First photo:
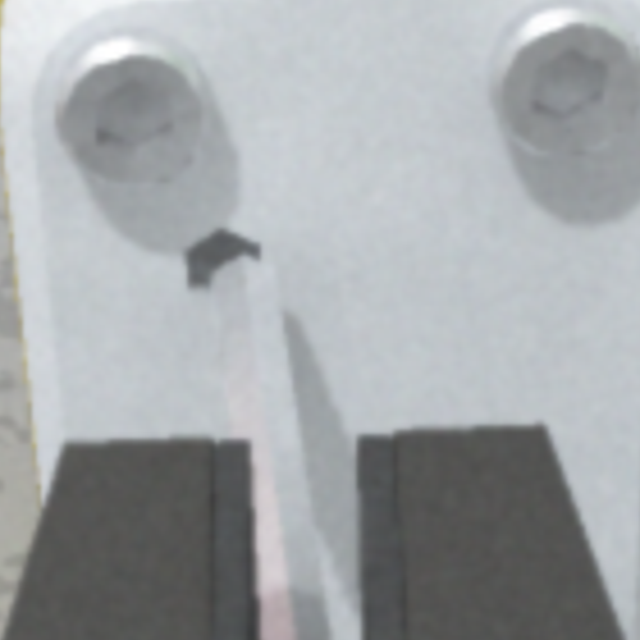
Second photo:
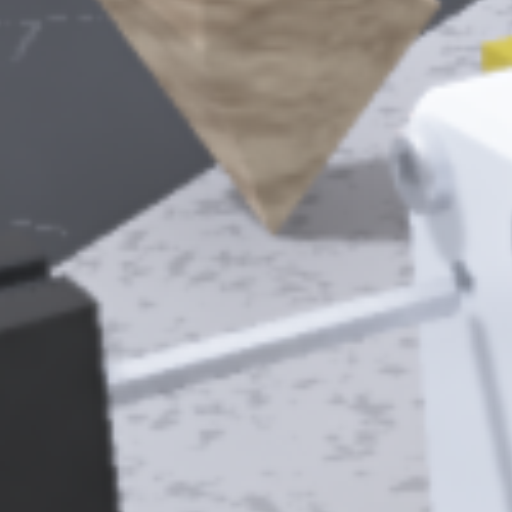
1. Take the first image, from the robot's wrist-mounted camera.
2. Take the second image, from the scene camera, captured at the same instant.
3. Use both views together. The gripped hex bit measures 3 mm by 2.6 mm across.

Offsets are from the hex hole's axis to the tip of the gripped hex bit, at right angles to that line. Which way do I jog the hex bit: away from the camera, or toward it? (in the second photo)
away
